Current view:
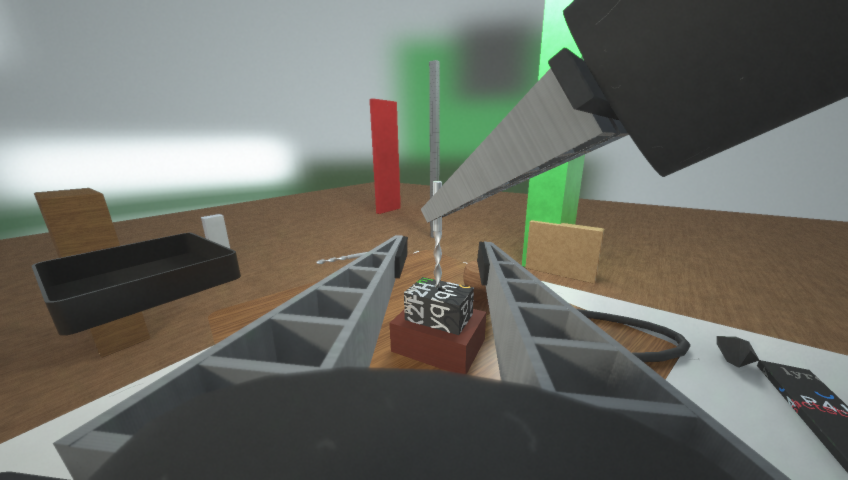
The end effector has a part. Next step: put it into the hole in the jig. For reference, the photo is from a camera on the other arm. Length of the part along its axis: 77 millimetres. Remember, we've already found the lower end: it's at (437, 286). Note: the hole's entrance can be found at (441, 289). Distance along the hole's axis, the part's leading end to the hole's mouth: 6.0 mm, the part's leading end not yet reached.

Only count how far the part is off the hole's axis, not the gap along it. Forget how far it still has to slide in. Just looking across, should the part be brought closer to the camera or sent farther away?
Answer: farther away
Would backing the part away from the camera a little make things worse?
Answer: No
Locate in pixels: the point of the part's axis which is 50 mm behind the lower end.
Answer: (437, 220)
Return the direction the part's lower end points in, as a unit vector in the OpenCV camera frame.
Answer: [0.02, 0.95, 0.30]
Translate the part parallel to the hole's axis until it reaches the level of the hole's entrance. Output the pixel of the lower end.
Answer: (437, 293)
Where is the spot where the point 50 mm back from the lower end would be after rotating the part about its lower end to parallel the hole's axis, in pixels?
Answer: (437, 220)
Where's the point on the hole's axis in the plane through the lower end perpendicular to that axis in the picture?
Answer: (441, 282)
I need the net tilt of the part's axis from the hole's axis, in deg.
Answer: 0°
